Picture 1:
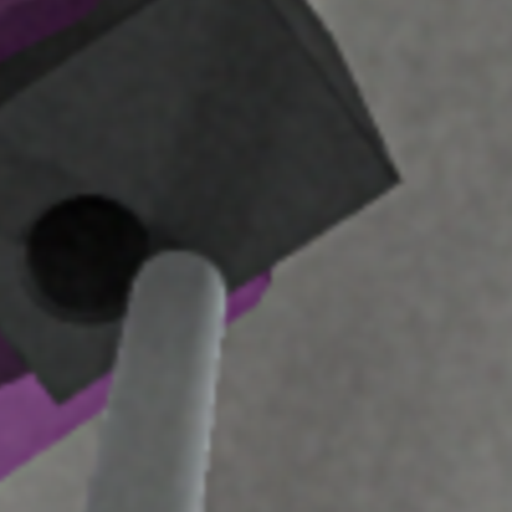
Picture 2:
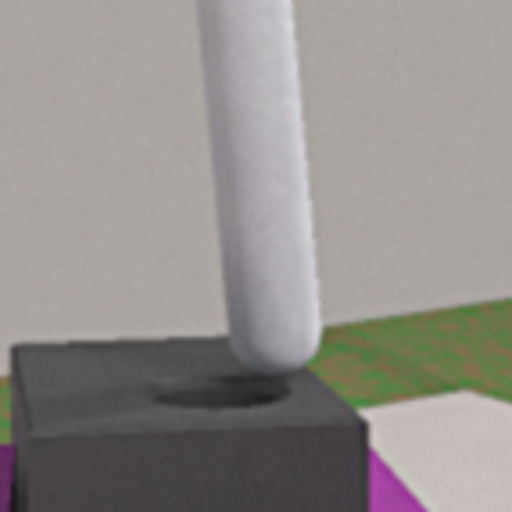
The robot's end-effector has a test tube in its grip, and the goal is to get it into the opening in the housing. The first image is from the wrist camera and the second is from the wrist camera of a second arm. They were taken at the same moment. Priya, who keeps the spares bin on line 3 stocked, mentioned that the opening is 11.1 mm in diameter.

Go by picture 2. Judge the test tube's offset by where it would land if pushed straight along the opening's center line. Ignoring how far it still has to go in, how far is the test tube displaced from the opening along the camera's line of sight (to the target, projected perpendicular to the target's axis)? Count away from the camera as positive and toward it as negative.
+6.4 mm
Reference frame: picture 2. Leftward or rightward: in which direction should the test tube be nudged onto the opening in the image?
Leftward
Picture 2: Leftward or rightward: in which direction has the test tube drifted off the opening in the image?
Rightward
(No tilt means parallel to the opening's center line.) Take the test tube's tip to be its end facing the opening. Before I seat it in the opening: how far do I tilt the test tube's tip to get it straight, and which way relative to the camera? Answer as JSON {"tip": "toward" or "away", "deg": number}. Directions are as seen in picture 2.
{"tip": "toward", "deg": 6.4}
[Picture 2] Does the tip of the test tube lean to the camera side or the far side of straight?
It leans to the far side, by 6.4°.
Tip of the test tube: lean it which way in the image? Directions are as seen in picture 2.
Left
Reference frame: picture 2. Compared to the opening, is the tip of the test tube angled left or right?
Right.
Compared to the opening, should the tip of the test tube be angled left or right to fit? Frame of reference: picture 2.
Left.
